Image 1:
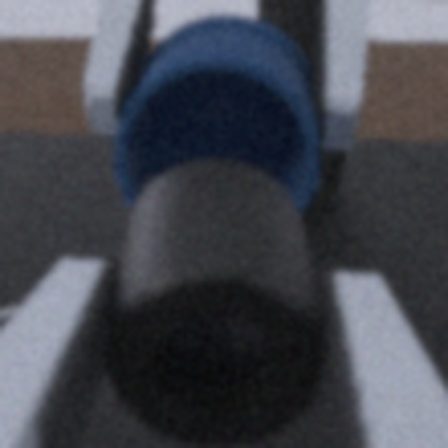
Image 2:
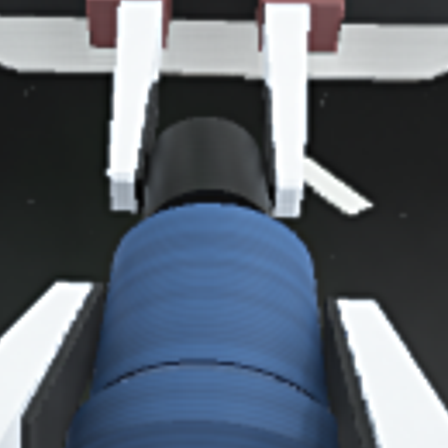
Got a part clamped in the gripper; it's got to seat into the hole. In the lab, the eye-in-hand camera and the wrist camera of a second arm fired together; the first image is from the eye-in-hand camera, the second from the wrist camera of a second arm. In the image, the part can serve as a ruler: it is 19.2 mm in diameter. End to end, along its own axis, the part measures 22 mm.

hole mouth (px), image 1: (215, 159)
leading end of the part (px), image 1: (215, 238)
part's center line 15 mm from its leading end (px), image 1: (215, 320)
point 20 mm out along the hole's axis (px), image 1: (205, 216)
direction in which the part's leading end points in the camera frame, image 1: [0.06, -0.38, 0.92]
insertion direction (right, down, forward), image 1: [0.11, -0.24, 0.96]
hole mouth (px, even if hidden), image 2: (212, 274)
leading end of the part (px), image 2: (208, 246)
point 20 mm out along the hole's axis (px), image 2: (215, 171)
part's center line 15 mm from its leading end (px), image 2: (205, 188)
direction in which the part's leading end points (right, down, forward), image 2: [-0.02, 0.49, -0.87]
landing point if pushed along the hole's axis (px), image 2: (205, 305)
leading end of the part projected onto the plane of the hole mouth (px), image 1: (220, 206)
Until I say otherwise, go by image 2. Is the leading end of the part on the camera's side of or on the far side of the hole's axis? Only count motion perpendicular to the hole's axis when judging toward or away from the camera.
far side
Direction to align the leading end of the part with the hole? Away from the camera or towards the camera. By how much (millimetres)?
5.9 mm towards
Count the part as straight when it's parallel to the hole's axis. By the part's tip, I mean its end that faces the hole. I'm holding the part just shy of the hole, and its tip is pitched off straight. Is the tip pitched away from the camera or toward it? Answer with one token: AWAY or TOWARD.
TOWARD
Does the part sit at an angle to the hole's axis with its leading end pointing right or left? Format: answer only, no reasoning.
right
